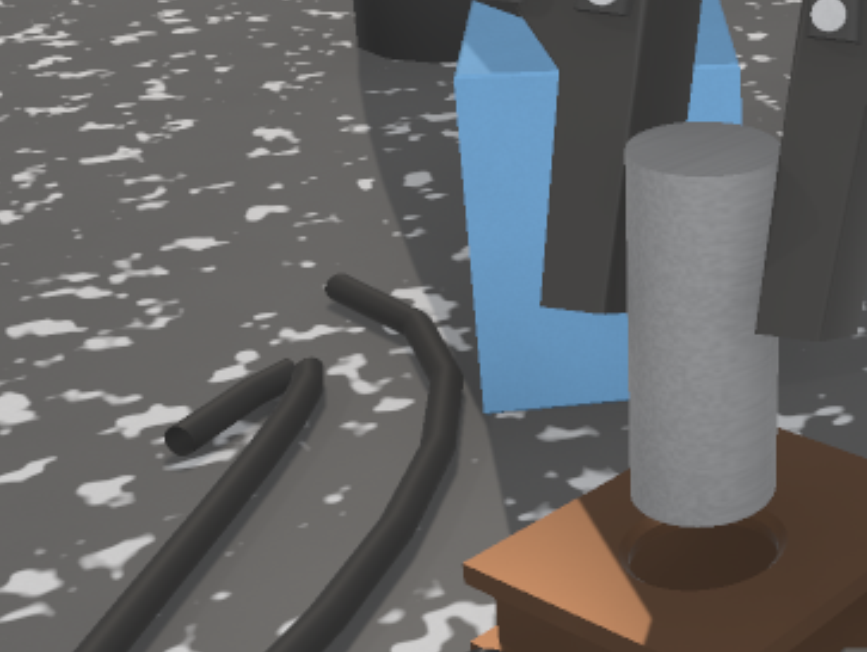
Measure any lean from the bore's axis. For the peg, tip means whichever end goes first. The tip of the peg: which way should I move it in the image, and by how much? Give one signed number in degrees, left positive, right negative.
-2°
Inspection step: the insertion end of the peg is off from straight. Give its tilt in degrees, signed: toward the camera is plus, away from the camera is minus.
-2°
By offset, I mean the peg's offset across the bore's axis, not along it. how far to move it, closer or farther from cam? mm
closer, 1.8 mm
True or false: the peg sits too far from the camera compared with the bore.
True
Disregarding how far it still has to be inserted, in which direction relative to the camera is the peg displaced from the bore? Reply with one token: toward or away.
away
